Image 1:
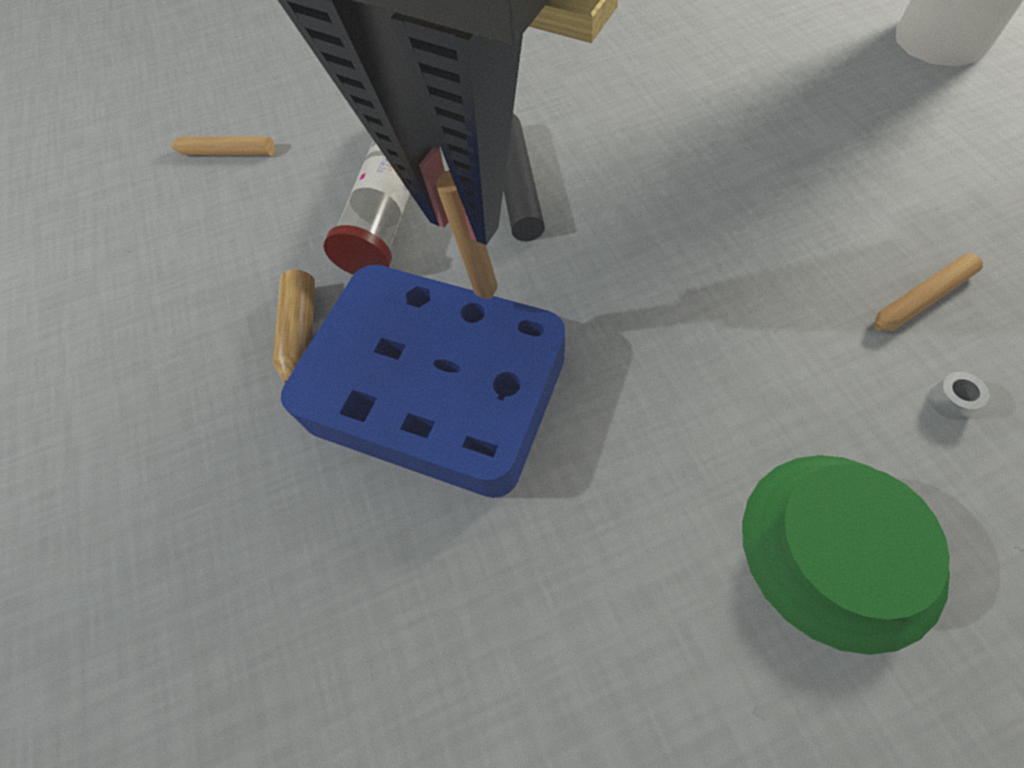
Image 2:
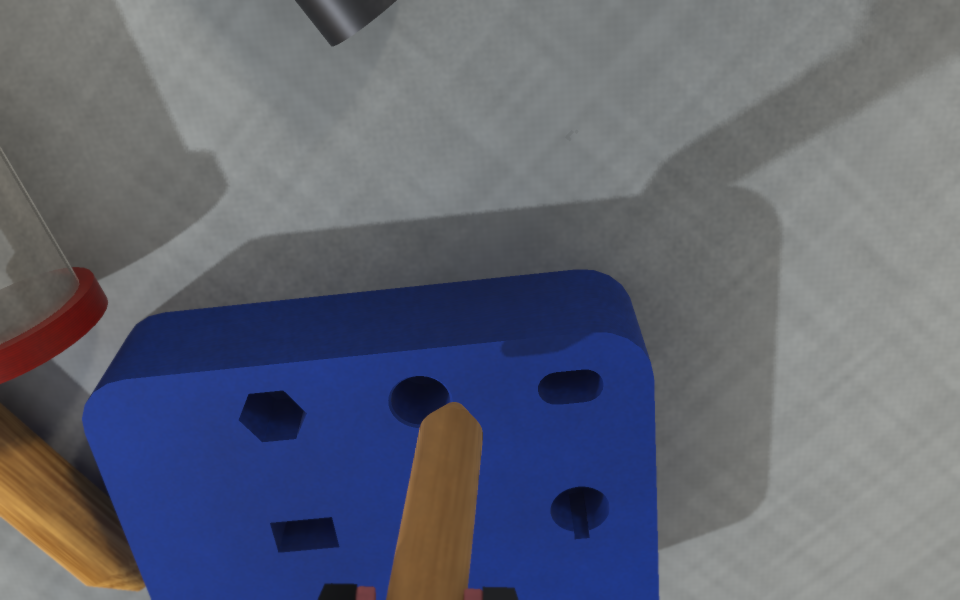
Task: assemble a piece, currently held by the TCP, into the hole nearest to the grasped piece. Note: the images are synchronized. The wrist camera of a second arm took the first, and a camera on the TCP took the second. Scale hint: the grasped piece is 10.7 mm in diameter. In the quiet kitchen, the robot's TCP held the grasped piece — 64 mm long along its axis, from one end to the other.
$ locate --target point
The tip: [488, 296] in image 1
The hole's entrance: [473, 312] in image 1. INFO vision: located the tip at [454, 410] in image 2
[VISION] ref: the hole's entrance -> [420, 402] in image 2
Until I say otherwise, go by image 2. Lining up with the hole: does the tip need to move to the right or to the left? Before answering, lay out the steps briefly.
Tip at [454, 410], hole at [420, 402]
Gap along the axis ≈ 9.4 mm
Pushed straight in, it lands at [455, 380]
Its miss has a component of 33.5 px to the right
Scale that way ≈ 5.45 px/mm
Offset = 33.5 / 5.45 = 6.1 mm
Answer: left
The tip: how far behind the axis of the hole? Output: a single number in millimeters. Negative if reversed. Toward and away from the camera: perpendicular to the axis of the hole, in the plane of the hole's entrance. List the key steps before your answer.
Image 2: tip at [454, 410], hole at [420, 402]
Image 1: tip at [488, 296], hole at [473, 312]
Let g be the gap along the axis, d the offset away from image 2's camera, and s the offset to the right in image 2
s ≈ 6.2 mm
In image 2 it looks 1.0 mm out along the axis: 0.58 g + 0.81 d - 0.03 s = 1.0
In image 1 it looks 5.3 mm out along the axis: 0.59 g - 0.59 d - 0.55 s = 5.3
Solving: g = 9.5 mm, d = -5.3 mm
Answer: -5.3
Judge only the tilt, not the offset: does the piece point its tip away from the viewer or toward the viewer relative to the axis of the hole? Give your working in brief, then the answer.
If it were straight, the piece would be seen about 36° from end-on
It's seen about 38° from end-on
Its back end leans 38 - 36 = 2° away from the viewer, so its tip points toward the viewer
Answer: toward
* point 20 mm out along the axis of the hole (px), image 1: [466, 284]
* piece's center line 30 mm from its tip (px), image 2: [435, 537]
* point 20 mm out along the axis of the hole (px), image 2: [415, 472]
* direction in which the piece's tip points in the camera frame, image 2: [0.07, -0.51, 0.86]
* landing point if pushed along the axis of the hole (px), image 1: [490, 308]
